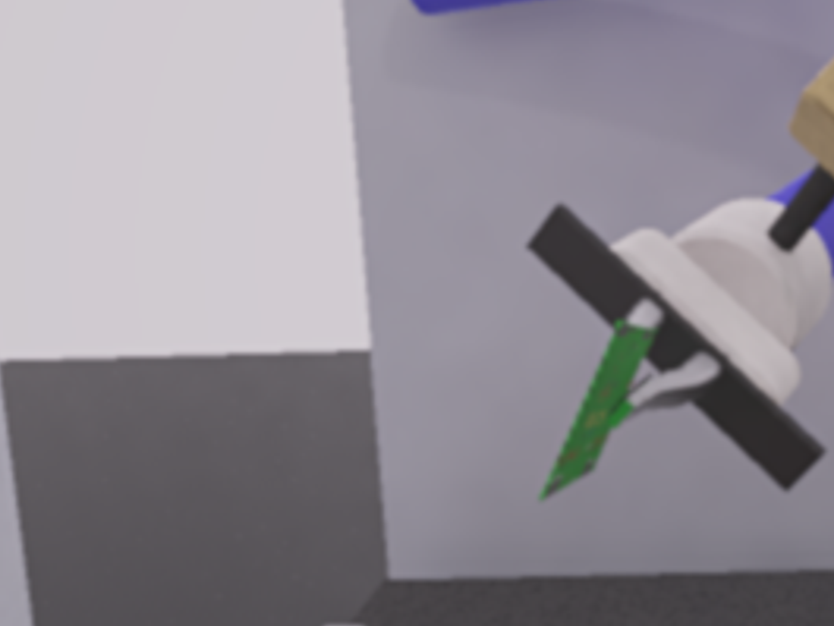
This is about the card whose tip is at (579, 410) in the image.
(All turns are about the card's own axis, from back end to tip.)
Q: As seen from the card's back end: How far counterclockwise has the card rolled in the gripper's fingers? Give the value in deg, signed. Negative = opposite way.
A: -19
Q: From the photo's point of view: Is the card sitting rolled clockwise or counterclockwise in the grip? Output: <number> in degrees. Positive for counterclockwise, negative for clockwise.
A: 19
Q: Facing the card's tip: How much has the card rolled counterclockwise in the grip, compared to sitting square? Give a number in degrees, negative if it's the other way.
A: 19
